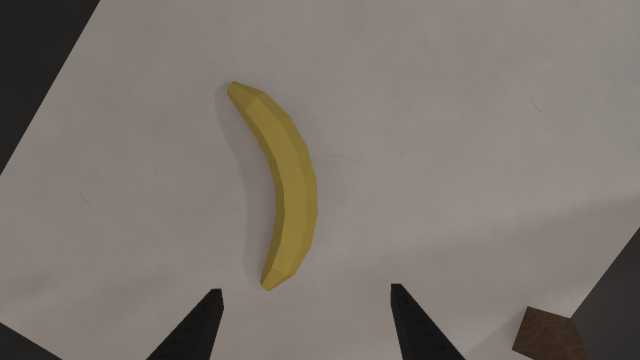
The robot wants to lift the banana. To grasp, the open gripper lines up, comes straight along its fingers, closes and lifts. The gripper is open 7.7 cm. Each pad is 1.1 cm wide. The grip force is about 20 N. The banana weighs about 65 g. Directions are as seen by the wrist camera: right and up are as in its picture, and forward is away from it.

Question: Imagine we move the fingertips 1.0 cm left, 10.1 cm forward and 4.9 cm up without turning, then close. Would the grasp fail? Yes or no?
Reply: No

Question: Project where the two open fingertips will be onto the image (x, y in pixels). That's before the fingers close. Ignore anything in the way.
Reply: (242, 187) and (351, 184)

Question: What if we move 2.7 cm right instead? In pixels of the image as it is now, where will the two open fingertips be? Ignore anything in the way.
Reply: (280, 298) and (448, 293)

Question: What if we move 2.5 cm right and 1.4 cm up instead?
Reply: (276, 267) and (444, 262)

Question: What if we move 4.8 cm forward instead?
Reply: (242, 274) and (376, 270)

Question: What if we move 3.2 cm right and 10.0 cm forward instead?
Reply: (302, 257) and (412, 254)

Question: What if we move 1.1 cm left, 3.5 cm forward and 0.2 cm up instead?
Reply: (218, 275) and (359, 271)

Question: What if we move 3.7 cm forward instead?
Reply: (238, 278) and (378, 274)
